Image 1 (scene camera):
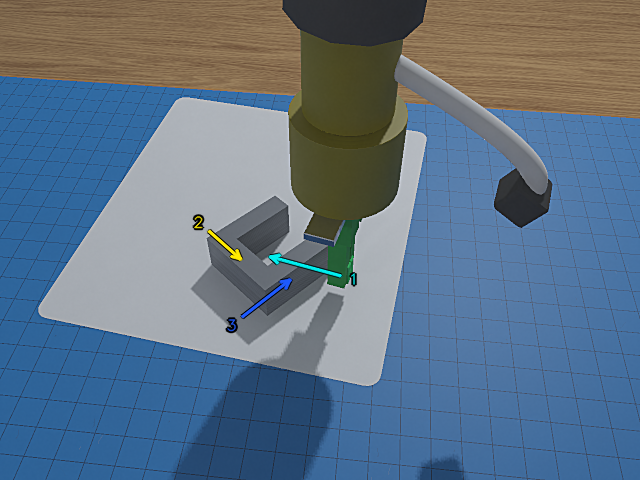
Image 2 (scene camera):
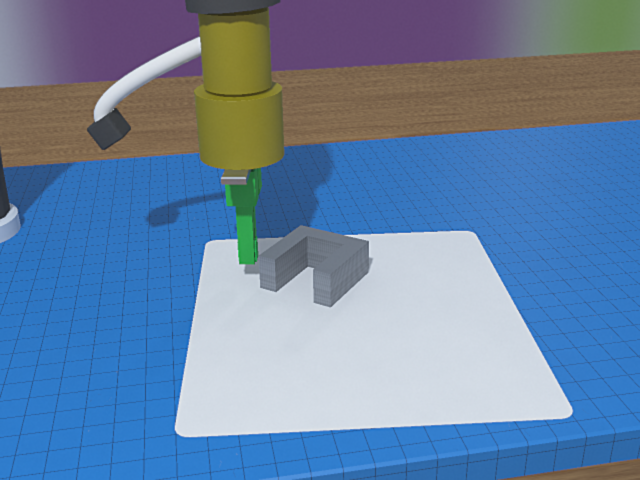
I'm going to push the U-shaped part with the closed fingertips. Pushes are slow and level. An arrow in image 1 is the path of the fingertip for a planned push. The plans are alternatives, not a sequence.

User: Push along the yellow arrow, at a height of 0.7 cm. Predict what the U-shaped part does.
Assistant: It slides, and turns counterclockwise by about 15° (seen from above).

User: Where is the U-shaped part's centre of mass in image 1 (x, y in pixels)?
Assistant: (266, 256)

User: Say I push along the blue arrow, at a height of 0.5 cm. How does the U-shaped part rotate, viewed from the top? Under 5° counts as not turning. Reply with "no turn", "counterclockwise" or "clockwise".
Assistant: counterclockwise
